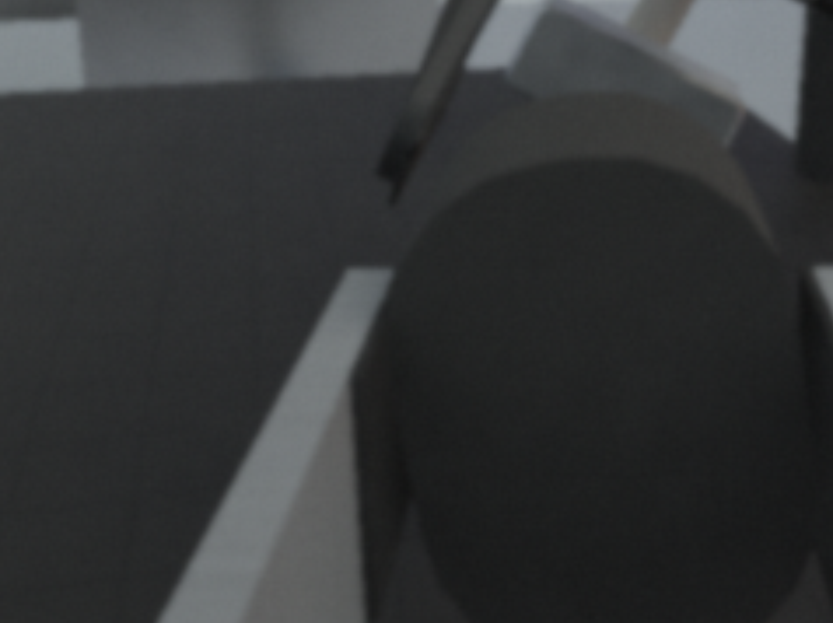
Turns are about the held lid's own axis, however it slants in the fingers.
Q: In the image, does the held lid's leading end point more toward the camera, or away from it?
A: Away

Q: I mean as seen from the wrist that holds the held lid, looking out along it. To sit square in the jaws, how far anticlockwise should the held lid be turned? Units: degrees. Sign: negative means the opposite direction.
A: -8

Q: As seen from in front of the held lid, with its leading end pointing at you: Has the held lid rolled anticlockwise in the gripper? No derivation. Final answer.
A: No

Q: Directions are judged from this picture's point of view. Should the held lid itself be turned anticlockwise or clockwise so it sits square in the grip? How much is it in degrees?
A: Clockwise, 8°

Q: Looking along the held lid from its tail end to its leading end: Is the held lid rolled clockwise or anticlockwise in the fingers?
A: Anticlockwise
